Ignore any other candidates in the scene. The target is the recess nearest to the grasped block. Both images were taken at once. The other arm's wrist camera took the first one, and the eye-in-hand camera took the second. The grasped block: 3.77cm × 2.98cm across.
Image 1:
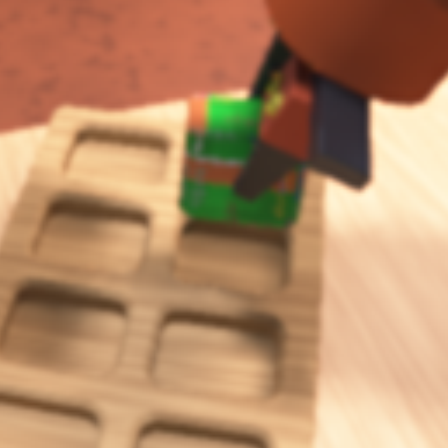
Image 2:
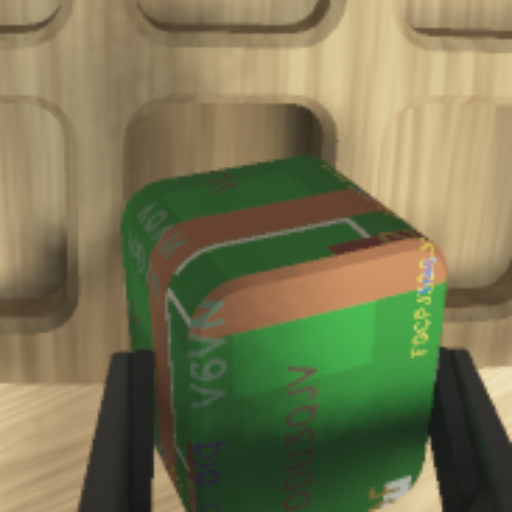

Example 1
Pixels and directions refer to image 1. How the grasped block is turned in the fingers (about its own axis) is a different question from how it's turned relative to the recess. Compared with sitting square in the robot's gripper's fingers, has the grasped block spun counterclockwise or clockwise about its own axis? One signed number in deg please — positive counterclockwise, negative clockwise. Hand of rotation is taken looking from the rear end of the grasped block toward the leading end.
4.4

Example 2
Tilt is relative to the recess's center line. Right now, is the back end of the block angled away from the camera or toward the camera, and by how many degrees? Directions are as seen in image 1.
Away from the camera, 13.7 degrees

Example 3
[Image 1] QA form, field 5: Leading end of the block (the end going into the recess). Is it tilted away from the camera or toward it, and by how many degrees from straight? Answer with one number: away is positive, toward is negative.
-13.7°

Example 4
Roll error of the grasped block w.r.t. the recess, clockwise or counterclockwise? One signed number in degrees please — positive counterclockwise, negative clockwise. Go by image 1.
4.6

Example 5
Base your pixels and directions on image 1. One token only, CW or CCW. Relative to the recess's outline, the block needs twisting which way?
CW

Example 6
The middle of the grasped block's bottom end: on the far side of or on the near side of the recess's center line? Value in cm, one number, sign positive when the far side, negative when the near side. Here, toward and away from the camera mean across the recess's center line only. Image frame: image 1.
-0.28

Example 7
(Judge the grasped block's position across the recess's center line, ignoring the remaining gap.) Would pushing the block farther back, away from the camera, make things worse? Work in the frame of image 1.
No

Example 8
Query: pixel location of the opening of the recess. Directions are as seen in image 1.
(232, 250)

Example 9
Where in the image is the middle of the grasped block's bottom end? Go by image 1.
(237, 199)

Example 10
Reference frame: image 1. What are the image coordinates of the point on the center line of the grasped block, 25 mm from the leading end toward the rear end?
(248, 127)

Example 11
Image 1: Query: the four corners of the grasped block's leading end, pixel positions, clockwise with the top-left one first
(183, 171), (290, 183), (296, 229), (178, 216)

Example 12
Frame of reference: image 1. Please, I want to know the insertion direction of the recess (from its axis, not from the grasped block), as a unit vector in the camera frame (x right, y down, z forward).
[-0.04, 0.71, 0.71]

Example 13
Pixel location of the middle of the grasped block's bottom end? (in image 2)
(233, 294)

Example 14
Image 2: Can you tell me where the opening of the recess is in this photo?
(228, 220)

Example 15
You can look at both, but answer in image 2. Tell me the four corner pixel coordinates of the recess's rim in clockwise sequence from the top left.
(135, 106), (328, 106), (310, 320), (134, 323)

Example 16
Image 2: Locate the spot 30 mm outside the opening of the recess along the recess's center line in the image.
(256, 308)

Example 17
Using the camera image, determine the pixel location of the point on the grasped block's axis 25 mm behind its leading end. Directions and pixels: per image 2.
(312, 396)

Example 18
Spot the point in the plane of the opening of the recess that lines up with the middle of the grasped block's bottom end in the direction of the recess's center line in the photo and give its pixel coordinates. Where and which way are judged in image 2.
(212, 217)

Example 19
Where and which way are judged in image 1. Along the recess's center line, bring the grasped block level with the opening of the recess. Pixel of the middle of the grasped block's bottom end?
(230, 256)

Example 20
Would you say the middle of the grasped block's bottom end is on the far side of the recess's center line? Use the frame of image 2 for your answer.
No

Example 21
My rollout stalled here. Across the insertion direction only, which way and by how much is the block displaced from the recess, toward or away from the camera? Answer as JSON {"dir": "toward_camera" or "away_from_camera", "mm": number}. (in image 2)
{"dir": "toward_camera", "mm": 1.3}

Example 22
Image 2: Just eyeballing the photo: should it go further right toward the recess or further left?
It should go further right.

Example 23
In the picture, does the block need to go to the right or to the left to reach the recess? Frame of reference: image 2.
It needs to go to the right.
